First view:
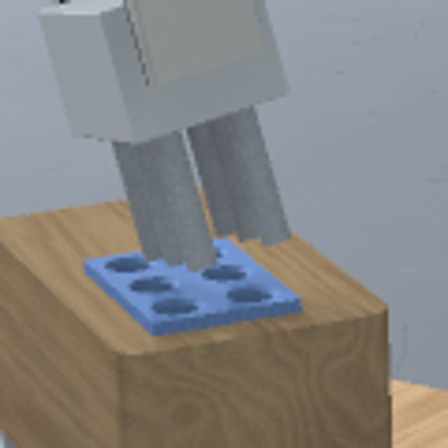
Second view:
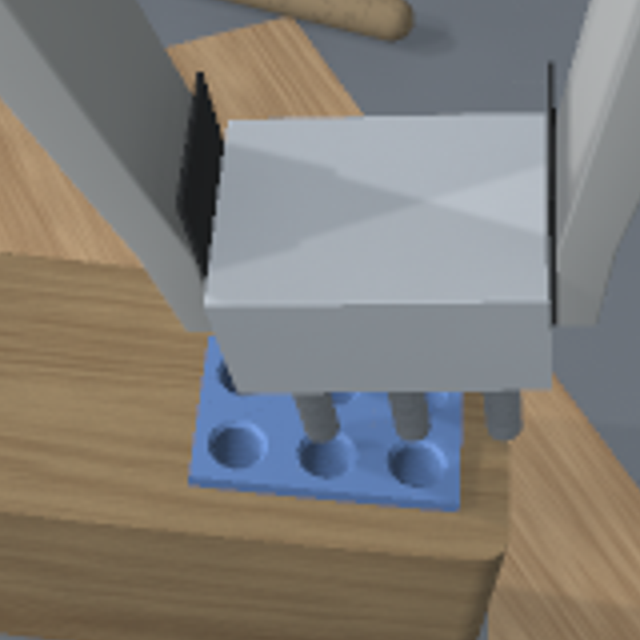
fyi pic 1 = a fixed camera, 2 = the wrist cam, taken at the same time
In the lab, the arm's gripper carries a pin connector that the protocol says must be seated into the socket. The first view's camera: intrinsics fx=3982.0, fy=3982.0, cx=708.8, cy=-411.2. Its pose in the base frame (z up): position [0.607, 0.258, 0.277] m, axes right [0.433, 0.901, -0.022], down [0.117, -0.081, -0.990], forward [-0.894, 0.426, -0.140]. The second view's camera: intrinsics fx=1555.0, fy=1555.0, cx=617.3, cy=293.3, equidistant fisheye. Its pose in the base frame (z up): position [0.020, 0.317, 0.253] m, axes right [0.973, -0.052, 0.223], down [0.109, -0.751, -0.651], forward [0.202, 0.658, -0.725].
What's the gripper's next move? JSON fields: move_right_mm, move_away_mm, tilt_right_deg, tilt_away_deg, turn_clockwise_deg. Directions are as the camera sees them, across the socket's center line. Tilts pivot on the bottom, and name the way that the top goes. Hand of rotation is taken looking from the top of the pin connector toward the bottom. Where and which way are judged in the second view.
{"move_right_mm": -10.4, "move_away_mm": -2.1, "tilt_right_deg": 11, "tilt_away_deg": 11, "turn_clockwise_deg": 0}
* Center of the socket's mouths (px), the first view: x=190, y=279
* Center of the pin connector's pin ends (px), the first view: x=217, y=249
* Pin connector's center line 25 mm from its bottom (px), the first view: x=173, y=94
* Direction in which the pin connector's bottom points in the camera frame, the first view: [0.27, 0.96, 0.02]
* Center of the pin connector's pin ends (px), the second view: x=414, y=385
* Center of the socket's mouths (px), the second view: x=330, y=417
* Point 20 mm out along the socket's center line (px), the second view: x=343, y=323
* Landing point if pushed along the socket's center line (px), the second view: x=407, y=418
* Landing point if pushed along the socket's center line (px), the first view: x=219, y=296
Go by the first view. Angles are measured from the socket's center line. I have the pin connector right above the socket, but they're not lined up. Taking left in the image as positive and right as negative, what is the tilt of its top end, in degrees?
13°
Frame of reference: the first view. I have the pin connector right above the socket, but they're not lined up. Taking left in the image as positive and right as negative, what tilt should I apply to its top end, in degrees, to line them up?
-13°
